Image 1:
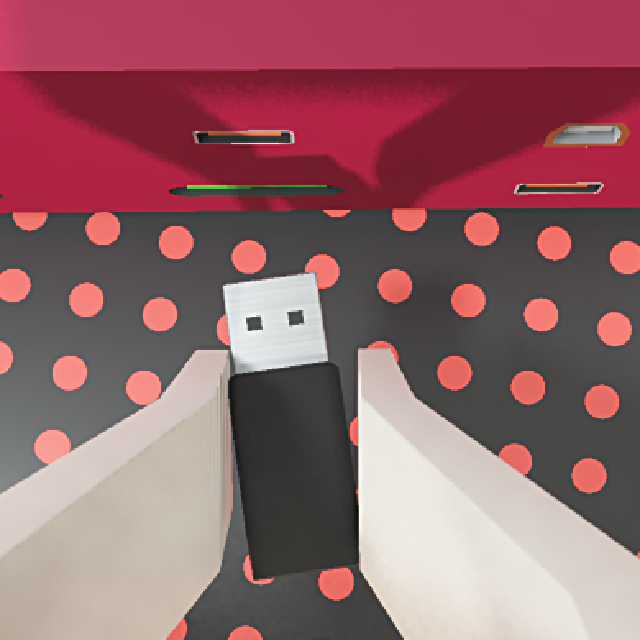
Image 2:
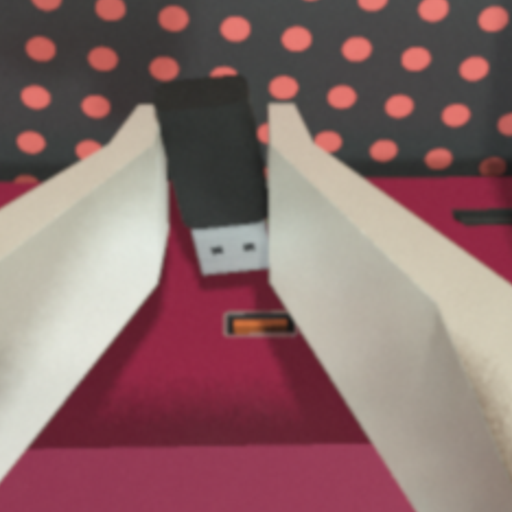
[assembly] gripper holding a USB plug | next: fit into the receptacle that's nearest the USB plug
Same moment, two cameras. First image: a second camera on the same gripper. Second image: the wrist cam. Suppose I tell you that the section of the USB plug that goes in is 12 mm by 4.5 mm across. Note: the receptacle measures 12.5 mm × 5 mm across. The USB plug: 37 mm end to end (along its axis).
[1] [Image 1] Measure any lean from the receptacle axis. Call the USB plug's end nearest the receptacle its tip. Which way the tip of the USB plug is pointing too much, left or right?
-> It points too much to the left.
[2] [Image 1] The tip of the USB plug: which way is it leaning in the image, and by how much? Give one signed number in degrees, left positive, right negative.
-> 7°
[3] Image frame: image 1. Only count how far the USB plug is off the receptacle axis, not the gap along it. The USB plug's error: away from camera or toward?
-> Toward the camera.
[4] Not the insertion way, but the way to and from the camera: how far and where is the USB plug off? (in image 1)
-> 4.4 mm too close to the camera
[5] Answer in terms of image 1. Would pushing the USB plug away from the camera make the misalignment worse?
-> No
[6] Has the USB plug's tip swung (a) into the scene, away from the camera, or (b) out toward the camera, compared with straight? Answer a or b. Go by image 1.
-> a
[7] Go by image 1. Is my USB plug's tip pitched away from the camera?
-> Yes.
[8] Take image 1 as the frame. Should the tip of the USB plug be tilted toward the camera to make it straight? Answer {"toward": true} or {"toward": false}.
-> {"toward": true}
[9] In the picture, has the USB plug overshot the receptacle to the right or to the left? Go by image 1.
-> It has overshot to the right.
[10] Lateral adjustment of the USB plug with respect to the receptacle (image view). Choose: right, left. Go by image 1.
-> Left
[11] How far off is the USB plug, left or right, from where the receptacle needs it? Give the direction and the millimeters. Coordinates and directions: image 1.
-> 3.3 mm right
